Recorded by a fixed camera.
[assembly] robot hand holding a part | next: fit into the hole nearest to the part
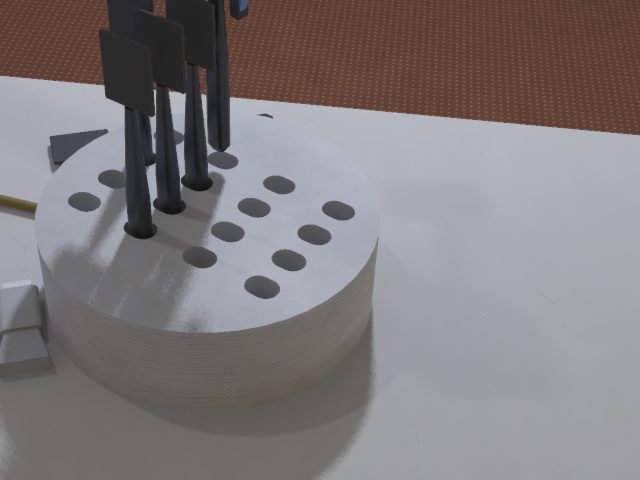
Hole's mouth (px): [222, 160]
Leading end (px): [219, 148]
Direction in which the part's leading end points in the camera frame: [-0.04, 0.75, 0.66]
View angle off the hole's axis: 52.8°
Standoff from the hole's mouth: 11.3 mm
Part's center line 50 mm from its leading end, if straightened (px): [217, 75]
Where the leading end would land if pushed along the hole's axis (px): [219, 163]
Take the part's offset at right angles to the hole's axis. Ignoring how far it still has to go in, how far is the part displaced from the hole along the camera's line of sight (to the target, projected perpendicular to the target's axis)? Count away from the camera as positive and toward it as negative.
-3.3 mm
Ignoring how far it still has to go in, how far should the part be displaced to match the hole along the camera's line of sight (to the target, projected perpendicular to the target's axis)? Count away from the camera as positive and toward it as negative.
+3.3 mm
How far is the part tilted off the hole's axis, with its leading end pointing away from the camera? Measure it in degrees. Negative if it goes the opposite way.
0.0
